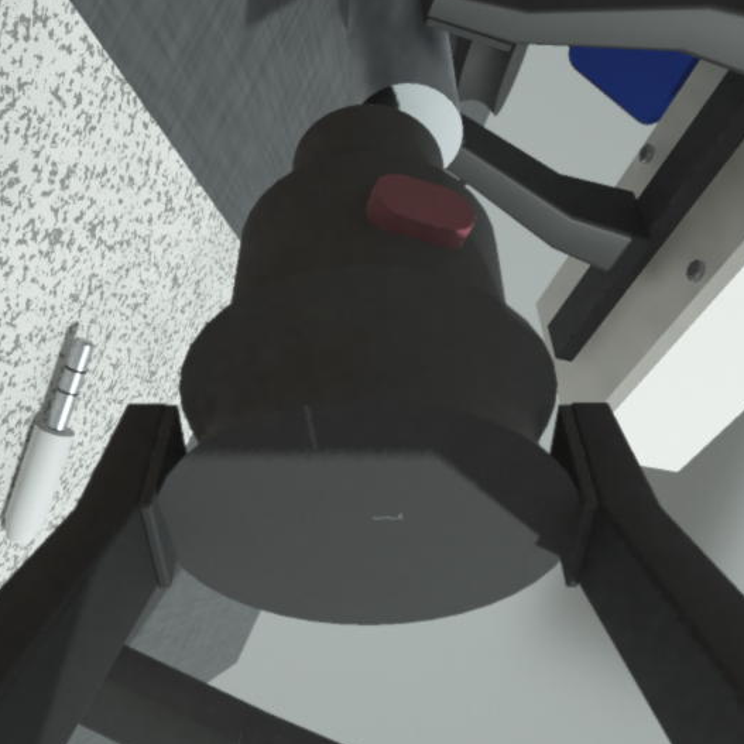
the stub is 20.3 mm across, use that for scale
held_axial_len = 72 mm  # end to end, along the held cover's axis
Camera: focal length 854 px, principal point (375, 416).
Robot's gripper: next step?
Shift the held cover 7 mm right. Then push it straight on.
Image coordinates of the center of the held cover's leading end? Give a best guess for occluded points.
(368, 171)
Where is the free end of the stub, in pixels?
(405, 136)
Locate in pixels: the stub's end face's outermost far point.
(407, 183)
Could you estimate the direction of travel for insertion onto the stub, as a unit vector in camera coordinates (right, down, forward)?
[-0.02, -0.78, 0.62]
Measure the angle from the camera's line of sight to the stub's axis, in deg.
33.3
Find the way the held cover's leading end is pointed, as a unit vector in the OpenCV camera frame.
[-0.01, -0.78, 0.63]
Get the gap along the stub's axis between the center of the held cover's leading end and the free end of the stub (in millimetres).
10
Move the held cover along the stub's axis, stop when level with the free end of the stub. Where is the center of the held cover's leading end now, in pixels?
(367, 138)
